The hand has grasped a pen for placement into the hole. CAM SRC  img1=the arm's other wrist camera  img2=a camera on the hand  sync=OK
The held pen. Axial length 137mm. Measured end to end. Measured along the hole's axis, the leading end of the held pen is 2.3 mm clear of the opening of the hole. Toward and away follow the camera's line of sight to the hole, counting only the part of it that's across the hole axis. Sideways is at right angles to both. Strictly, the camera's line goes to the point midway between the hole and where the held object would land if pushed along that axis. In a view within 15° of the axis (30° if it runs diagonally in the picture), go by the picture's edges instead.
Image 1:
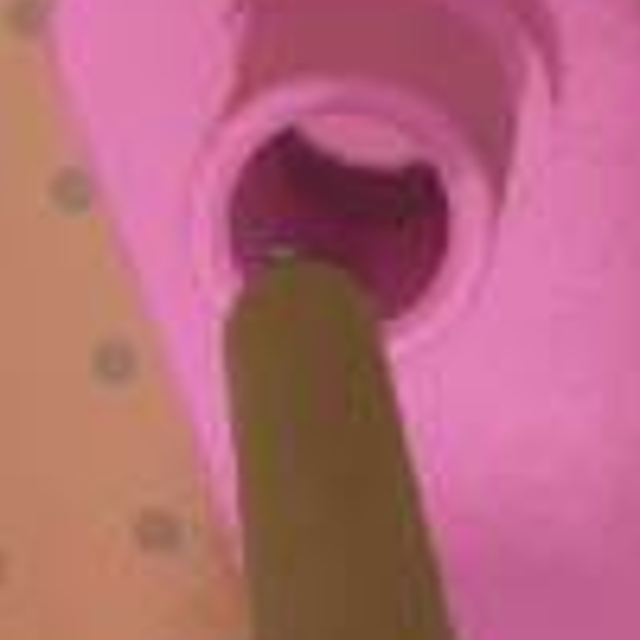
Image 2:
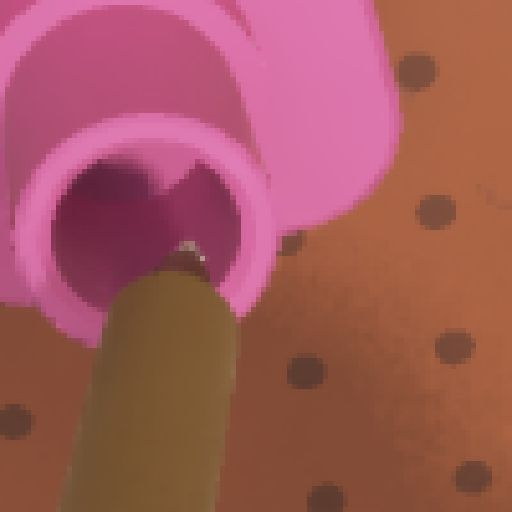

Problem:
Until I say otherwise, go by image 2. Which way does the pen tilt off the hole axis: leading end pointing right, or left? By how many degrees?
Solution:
right, 9 deg

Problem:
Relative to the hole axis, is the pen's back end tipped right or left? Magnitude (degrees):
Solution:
left, 9 deg

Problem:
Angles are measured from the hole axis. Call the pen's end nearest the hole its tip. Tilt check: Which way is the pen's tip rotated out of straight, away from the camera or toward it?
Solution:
The tip is rotated 3° away from the camera.
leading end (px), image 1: (287, 253)
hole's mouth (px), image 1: (336, 228)
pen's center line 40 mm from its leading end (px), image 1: (339, 557)
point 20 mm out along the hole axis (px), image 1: (290, 353)
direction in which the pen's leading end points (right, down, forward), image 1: [-0.16, -0.14, 0.98]
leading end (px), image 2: (188, 245)
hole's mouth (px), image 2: (146, 239)
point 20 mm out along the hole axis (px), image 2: (177, 383)
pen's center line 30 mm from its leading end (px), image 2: (145, 465)
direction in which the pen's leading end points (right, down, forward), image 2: [0.23, -0.35, 0.91]
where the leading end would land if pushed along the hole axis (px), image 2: (185, 230)
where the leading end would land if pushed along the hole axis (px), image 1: (292, 240)
